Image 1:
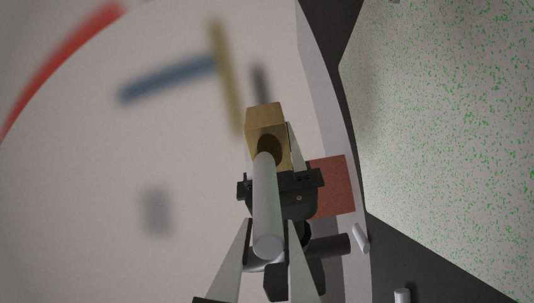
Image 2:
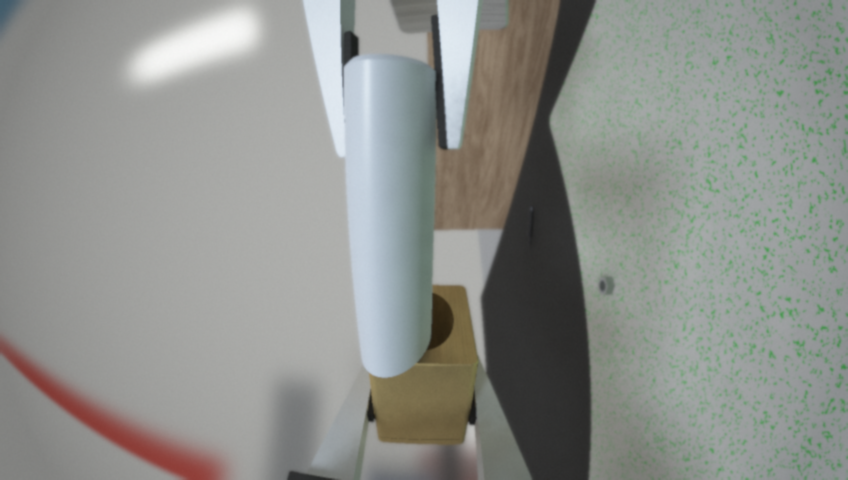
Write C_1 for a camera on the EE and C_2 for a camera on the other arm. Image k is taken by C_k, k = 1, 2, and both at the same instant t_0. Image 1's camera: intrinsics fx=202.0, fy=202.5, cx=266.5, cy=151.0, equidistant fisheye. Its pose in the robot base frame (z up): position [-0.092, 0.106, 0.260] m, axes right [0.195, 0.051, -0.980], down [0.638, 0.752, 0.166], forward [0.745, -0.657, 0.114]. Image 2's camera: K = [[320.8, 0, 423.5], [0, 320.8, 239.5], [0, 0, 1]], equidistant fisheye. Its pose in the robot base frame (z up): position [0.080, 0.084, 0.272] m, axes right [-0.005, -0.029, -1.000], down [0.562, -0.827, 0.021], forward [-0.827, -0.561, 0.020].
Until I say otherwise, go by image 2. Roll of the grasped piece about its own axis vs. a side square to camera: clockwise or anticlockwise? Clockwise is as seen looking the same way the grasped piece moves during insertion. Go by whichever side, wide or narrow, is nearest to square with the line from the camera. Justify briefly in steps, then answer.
Across its tip, its midline runs from (373, 337) to (423, 346)
Square to the camera, that would run from (371, 343) to (424, 341)
So it's rolled about 19° clockwise
Answer: clockwise
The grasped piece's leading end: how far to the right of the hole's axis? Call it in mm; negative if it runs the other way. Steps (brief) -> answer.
Tip at (397, 342), hole at (424, 317)
Gap along the axis ≈ 0.1 mm
Pushed straight in, it lands at (397, 342)
Its miss has a component of 26.7 px to the left
Scale that way ≈ 3.53 px/mm
Offset = 26.7 / 3.53 = 7.6 mm
Answer: -7.6
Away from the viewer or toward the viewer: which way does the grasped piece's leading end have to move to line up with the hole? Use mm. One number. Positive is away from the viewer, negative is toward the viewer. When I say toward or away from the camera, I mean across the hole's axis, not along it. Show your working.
Image 2: tip at (397, 342), hole at (424, 317)
Image 1: tip at (264, 166), hole at (270, 151)
Let g be the gap along the axis, d the offset away from image 2's camera, and s the offset to the right in image 2
s ≈ -7.6 mm
In image 2 it looks -7.0 mm out along the axis: 0.82 g + 0.57 d + 0.03 s = -7.0
In image 1 it looks 10.7 mm out along the axis: 0.59 g - 0.8 d - 0.13 s = 10.7
Solving: g = 0.1 mm, d = -12.1 mm
Answer: 12.1
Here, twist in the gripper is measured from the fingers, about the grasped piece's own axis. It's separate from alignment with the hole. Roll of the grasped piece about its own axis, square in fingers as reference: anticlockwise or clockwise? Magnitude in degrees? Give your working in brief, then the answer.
Across its tip, its midline runs from (373, 337) to (423, 346)
Square in the fingers, that would run from (372, 337) to (423, 346)
So it's rolled about 0°
Answer: 0°
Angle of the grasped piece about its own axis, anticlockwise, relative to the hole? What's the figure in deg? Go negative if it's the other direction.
-12
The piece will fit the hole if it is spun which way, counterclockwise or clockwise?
counterclockwise
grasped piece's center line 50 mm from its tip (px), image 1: (267, 223)
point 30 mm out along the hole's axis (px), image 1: (273, 181)
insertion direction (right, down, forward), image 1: [-0.05, -0.58, 0.81]
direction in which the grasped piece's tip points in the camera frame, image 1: [-0.05, -0.58, 0.81]
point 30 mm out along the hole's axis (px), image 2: (426, 221)
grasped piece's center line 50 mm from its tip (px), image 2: (393, 147)
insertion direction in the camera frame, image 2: [-0.01, 0.93, 0.36]
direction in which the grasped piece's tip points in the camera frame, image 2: [-0.01, 0.93, 0.36]
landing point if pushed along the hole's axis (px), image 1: (264, 166)
